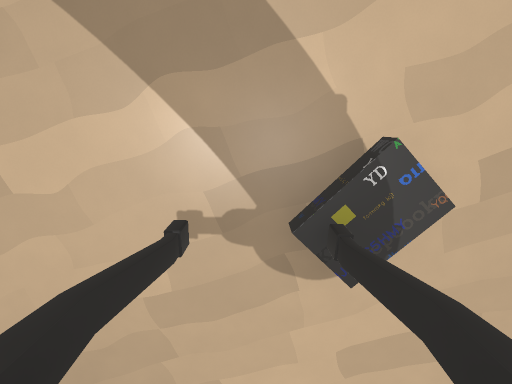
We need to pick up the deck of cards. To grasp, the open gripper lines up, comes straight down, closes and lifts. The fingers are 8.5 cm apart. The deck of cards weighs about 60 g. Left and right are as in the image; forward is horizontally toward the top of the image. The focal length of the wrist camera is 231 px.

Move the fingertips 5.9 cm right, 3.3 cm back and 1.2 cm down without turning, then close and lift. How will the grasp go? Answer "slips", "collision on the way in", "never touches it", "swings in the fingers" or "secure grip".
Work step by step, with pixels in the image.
Open fingertips: (282, 268) and (403, 271)
Their height above the table: 0.7 cm
Way in: clear.
The fingers overlap it by 1.0 cm from their tips.
They meet a corner or a slope.
That's too steep for friction to hold.
Answer: slips
